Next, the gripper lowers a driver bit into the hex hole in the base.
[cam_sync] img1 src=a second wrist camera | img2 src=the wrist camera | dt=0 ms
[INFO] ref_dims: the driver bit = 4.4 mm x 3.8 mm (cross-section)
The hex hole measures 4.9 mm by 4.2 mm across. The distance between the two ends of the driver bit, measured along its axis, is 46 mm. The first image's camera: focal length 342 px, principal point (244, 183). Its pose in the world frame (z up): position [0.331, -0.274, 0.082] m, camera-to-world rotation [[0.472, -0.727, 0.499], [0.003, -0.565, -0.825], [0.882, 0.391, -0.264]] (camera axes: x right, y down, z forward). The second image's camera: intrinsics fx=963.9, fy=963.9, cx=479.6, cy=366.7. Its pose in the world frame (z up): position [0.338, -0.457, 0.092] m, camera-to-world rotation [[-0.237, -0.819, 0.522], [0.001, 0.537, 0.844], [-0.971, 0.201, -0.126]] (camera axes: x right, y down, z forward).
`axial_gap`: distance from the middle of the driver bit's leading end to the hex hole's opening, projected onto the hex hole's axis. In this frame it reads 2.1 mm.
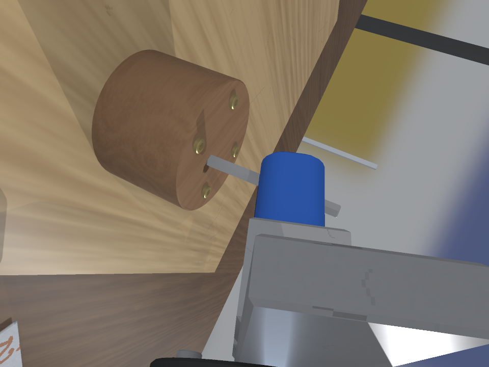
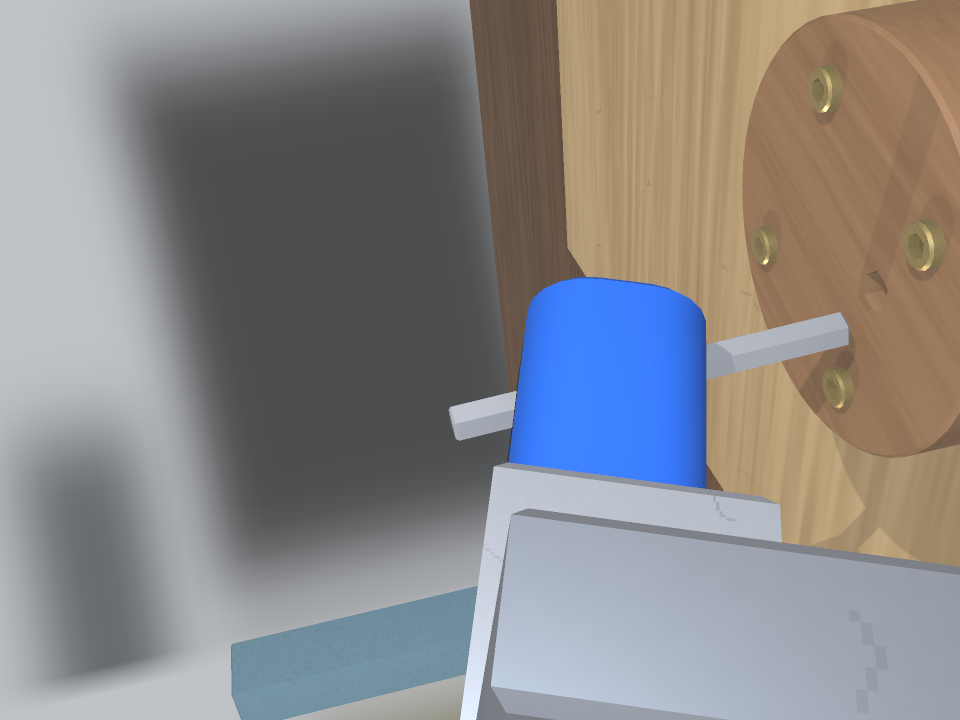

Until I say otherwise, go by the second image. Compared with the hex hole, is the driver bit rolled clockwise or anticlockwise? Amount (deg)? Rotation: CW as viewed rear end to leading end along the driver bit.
0°
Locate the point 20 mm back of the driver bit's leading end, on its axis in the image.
(676, 369)
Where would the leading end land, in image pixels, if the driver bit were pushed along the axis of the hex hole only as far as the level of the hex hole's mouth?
(859, 325)
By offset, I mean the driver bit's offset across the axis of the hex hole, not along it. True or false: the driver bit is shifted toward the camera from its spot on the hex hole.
False
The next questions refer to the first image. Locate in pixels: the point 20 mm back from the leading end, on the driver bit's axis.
(261, 181)
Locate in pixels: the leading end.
(209, 160)
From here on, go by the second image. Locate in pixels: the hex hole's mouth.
(875, 291)
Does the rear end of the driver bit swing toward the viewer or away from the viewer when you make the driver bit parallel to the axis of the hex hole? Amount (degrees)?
3° toward
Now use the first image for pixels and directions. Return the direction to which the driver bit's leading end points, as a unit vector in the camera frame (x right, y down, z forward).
[-0.88, -0.36, 0.31]
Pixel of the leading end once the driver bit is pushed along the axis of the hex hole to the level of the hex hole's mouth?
(204, 157)
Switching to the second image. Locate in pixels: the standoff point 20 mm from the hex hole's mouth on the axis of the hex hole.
(704, 327)
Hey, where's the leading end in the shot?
(842, 328)
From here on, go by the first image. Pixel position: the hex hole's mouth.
(206, 167)
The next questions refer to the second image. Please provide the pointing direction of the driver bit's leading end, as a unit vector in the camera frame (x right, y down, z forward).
[0.97, -0.23, 0.08]
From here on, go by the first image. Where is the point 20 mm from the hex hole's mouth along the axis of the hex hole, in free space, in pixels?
(255, 189)
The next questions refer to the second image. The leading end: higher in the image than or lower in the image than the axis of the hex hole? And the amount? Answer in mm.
3.3 mm lower
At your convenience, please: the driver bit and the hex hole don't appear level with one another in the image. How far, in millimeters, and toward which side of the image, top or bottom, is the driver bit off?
Toward the bottom, 3.3 mm
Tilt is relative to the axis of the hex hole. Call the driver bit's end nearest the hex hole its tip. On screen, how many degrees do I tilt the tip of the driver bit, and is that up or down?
2°, down
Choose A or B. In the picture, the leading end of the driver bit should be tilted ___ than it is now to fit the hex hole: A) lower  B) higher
A
